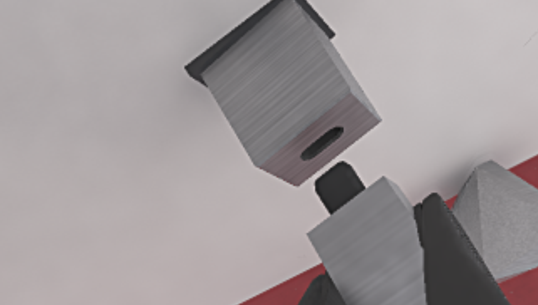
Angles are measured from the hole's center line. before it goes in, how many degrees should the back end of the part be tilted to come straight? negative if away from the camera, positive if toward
+3°
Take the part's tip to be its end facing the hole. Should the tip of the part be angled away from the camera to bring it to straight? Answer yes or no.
yes
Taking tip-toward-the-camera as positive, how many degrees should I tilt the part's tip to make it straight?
-3 degrees
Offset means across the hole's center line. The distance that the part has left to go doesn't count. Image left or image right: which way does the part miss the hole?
Image left
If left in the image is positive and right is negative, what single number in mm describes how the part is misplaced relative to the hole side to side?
+1.8 mm
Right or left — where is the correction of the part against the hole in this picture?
Right
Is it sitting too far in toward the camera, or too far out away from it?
Too far out away from it
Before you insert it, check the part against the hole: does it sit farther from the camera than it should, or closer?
Farther
